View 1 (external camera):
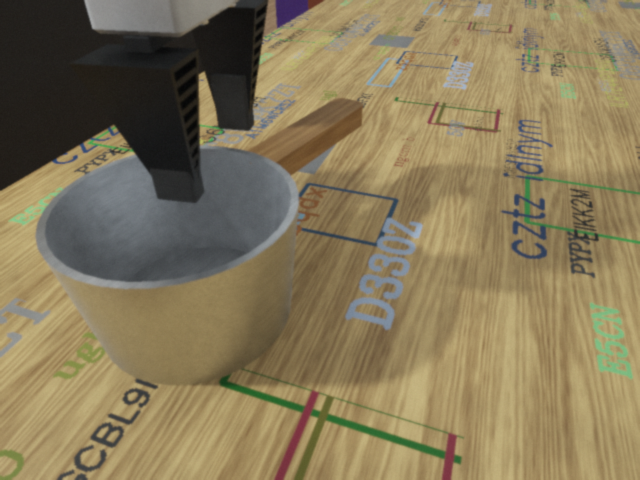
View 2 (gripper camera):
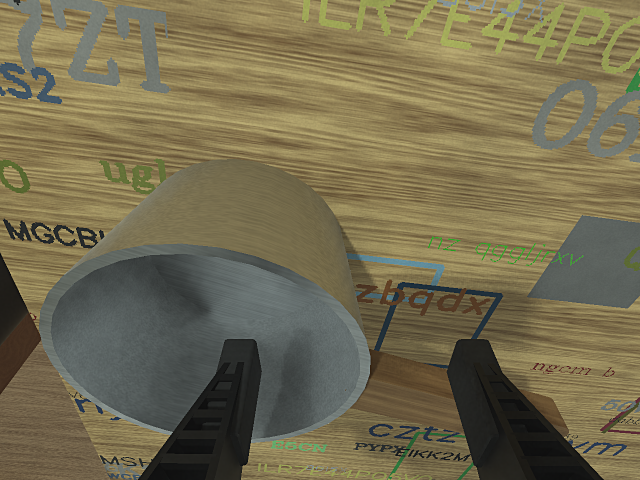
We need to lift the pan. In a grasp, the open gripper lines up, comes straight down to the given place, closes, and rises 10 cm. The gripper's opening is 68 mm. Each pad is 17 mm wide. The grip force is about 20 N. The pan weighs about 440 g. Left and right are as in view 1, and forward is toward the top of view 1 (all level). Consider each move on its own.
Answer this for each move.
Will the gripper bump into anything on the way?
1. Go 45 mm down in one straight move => No.
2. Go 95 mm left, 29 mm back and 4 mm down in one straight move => Yes.
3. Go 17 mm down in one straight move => No.
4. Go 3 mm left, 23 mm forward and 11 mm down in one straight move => No.
